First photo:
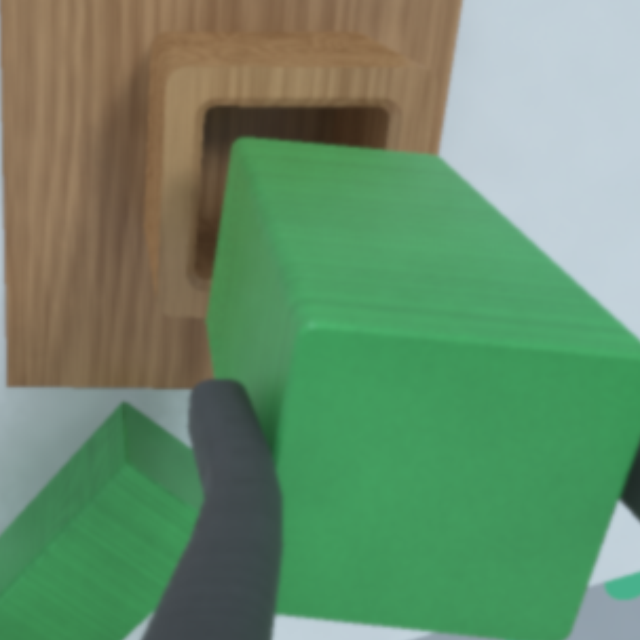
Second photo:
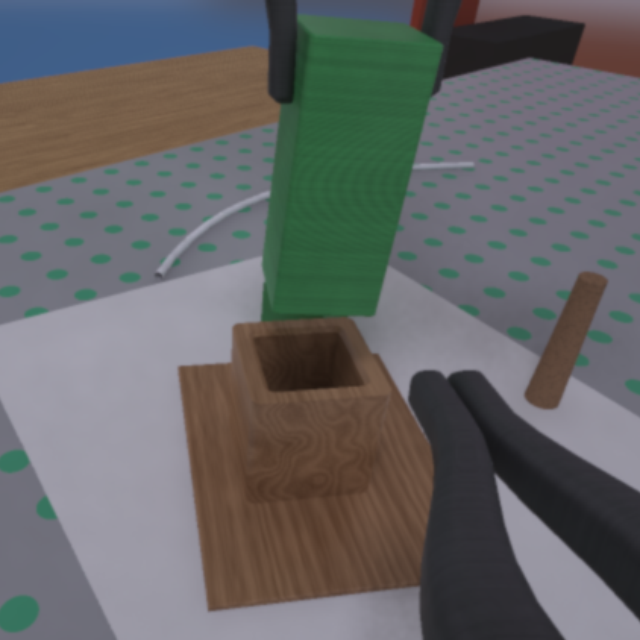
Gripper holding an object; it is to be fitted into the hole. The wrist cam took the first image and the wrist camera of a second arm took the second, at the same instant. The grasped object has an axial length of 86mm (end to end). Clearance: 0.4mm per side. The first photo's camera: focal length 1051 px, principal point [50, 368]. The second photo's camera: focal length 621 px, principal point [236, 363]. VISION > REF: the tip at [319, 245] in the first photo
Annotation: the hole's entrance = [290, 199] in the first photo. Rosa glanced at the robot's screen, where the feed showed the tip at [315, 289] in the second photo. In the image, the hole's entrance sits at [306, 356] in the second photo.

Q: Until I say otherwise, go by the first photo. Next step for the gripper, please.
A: Tilt the object's tail end 3° to the right, pivoting on its tip. Turn it 4° anticlockwise, as seen from its tail end. Then slide it straight in.

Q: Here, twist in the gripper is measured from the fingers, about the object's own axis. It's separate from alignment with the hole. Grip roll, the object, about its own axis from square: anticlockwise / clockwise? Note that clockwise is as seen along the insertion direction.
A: Clockwise
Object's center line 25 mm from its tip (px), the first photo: [343, 294]
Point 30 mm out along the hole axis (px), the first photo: [319, 244]
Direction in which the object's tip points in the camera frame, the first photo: [0.08, -0.42, 0.91]
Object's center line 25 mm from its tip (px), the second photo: [326, 226]
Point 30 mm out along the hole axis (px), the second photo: [315, 290]
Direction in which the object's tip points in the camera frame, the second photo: [-0.08, 0.80, 0.59]
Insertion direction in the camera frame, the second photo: [-0.03, 0.80, 0.60]
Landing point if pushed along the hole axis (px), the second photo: [307, 356]
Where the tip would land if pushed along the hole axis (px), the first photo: [290, 199]

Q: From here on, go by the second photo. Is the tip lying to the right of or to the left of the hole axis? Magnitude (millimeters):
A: 0.0 mm

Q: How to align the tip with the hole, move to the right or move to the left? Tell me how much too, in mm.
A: 0.0 mm
